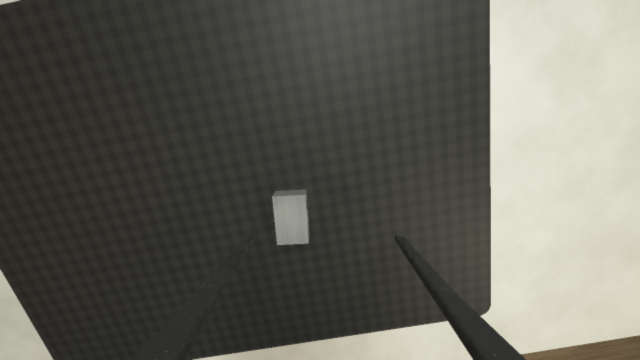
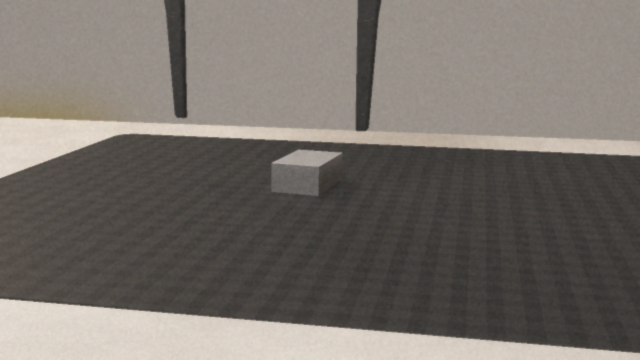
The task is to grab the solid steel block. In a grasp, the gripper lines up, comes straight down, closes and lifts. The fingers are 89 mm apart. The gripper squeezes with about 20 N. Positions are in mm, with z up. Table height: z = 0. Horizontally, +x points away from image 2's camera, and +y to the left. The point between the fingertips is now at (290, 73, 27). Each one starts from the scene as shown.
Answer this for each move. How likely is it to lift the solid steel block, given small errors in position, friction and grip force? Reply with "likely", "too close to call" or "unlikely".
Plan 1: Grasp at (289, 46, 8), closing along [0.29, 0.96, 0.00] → likely
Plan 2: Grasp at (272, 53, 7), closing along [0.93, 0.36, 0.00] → likely
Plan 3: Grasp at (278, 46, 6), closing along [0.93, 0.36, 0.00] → unlikely
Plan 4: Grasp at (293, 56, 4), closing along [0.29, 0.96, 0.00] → likely
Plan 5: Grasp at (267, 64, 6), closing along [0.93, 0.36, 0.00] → unlikely
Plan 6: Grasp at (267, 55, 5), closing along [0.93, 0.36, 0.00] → unlikely
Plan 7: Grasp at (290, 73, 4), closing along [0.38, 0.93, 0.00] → likely
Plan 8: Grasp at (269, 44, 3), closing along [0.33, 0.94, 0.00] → likely
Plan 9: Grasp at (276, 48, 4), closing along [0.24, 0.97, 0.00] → likely
